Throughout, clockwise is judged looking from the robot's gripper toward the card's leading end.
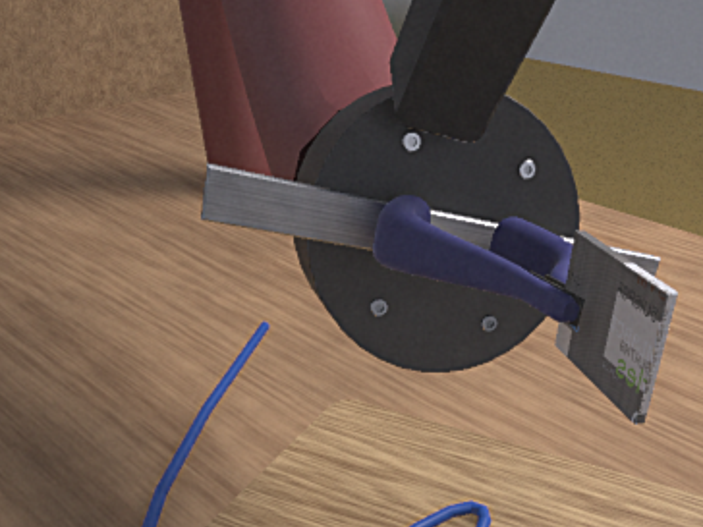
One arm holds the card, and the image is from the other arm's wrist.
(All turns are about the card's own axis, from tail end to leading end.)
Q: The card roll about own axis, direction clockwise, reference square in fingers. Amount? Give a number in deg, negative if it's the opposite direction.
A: 10
